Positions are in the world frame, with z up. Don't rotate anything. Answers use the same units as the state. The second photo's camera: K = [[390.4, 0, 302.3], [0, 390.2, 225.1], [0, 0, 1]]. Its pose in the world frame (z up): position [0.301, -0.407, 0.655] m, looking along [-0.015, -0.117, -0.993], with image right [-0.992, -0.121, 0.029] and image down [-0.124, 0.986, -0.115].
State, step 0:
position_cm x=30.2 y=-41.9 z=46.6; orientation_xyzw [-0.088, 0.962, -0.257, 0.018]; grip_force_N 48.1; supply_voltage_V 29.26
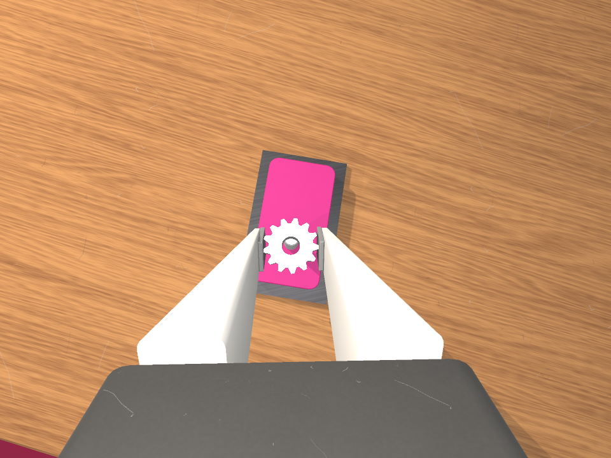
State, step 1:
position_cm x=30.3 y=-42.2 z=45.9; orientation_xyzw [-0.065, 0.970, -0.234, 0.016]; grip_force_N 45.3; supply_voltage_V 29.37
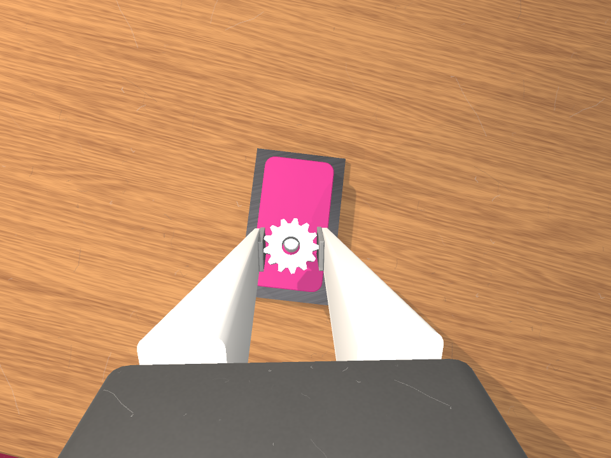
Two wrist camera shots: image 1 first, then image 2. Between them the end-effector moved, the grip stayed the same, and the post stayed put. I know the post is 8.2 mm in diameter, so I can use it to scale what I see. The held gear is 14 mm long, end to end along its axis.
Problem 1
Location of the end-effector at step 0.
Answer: x=30.2 y=-41.9 z=46.6

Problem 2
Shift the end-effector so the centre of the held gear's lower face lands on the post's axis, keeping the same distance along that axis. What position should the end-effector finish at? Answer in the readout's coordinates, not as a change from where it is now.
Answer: x=30.3 y=-42.5 z=45.9
